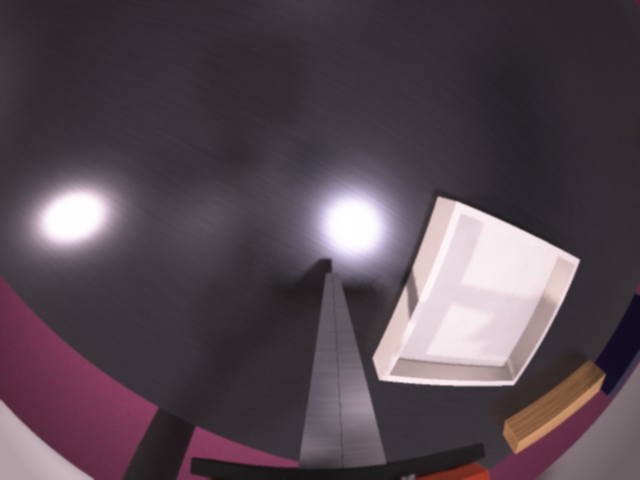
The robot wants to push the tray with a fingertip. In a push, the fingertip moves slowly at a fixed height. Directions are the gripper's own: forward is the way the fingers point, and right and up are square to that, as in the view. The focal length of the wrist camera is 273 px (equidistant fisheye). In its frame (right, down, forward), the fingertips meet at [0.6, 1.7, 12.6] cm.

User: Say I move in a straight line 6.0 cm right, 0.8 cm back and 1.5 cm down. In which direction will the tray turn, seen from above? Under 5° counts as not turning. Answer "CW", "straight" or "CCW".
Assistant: straight
